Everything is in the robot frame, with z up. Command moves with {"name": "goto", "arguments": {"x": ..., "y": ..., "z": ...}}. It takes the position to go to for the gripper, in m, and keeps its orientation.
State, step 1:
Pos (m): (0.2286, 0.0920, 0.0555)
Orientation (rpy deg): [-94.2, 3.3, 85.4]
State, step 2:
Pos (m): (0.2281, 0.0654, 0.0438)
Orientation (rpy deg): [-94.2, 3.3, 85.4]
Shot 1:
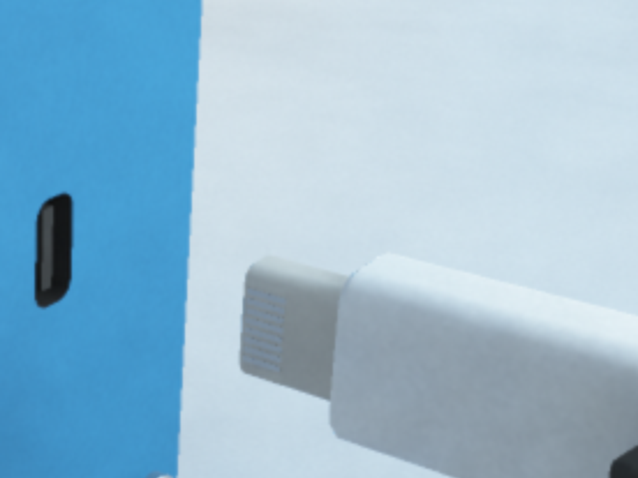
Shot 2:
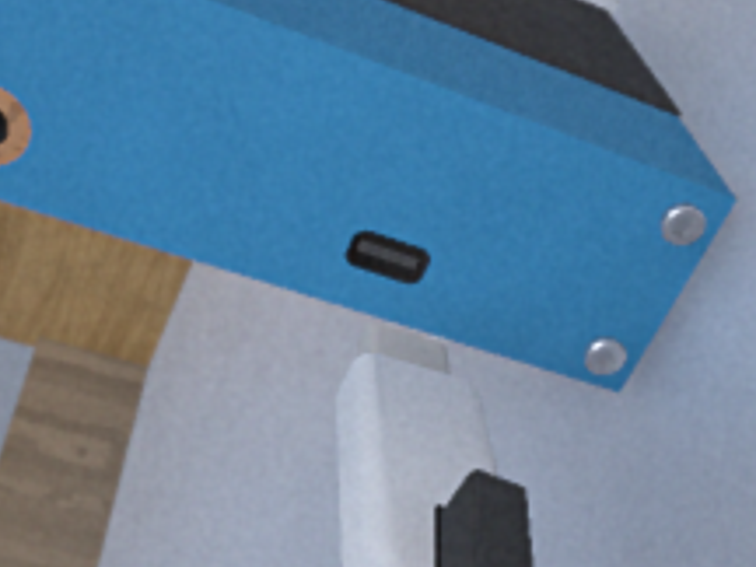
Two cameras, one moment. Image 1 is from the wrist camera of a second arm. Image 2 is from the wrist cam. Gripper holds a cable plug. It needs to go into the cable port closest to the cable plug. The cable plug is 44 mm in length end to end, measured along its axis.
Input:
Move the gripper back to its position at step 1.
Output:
{"name": "goto", "arguments": {"x": 0.2286, "y": 0.0920, "z": 0.0555}}
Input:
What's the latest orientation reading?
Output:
[-94.2, 3.3, 85.4]
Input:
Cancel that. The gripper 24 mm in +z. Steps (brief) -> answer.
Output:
Now at (0.2281, 0.0654, 0.0438)
Move by (0.0000, 0.0000, 0.0240)
x: 0.2281 + 0.0000 = 0.2281
y: 0.0654 + 0.0000 = 0.0654
z: 0.0438 + 0.0240 = 0.0678
So: {"name": "goto", "arguments": {"x": 0.2281, "y": 0.0654, "z": 0.0678}}
